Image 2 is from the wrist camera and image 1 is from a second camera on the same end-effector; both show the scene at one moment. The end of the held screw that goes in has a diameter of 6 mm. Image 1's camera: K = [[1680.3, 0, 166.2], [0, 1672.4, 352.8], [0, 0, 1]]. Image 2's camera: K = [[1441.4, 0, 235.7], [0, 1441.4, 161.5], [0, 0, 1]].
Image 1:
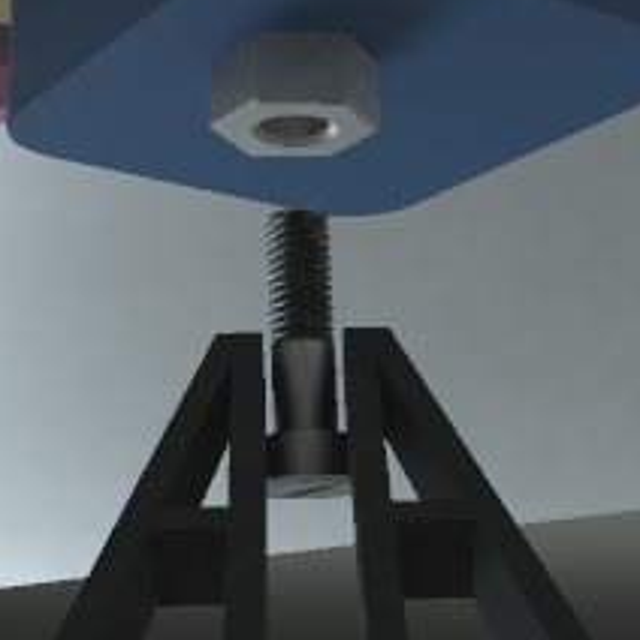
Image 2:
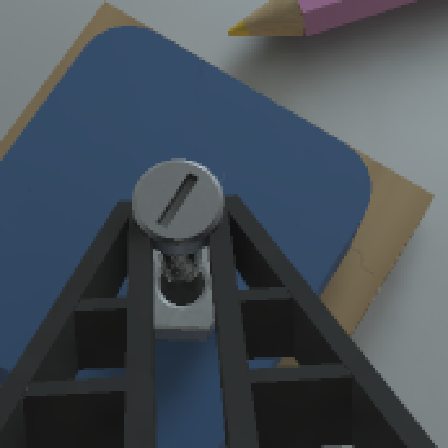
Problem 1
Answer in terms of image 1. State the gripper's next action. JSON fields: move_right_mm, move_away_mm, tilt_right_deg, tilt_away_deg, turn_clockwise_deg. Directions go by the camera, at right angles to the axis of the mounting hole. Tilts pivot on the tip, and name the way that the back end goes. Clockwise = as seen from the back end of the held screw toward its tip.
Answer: {"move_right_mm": -0.2, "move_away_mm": -0.3, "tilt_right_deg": -2, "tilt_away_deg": -1, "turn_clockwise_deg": 0}

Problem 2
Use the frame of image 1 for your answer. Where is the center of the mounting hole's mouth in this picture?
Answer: (294, 131)

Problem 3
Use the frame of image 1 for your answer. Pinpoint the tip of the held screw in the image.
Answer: (297, 216)

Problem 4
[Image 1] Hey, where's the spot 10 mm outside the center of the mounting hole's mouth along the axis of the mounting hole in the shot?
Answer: (295, 232)

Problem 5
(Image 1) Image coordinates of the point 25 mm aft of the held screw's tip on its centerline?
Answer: (308, 483)

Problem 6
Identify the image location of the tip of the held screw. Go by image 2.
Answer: (181, 264)

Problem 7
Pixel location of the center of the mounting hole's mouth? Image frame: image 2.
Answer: (181, 282)

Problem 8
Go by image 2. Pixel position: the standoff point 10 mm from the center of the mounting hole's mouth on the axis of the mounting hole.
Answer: (183, 262)

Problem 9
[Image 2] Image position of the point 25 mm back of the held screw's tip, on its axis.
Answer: (177, 202)

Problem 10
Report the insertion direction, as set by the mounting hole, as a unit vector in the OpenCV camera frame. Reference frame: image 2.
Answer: [-0.05, 0.35, 0.93]

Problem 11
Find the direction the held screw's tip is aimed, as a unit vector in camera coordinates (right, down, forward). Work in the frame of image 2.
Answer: [-0.02, 0.37, 0.93]

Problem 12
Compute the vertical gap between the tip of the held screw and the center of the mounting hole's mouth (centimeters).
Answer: 0.84 cm

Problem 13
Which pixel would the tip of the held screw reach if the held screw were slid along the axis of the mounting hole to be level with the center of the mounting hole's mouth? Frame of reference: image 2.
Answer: (180, 280)

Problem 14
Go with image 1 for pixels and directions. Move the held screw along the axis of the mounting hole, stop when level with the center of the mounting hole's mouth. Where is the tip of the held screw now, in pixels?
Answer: (296, 132)
